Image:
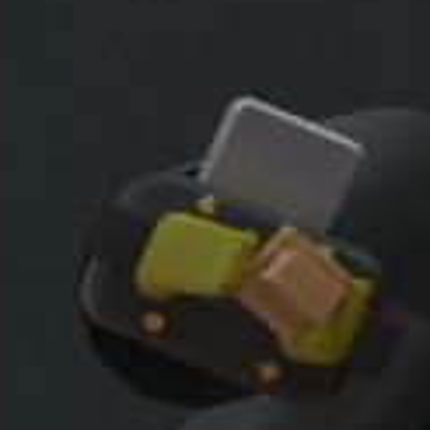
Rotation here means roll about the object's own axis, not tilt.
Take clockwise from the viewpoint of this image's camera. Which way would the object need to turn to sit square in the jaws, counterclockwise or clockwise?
Counterclockwise
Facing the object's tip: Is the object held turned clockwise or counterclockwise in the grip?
Clockwise
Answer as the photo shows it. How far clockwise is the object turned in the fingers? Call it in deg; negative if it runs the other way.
18
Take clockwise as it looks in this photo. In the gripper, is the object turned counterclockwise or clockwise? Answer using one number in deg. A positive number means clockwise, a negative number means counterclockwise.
18
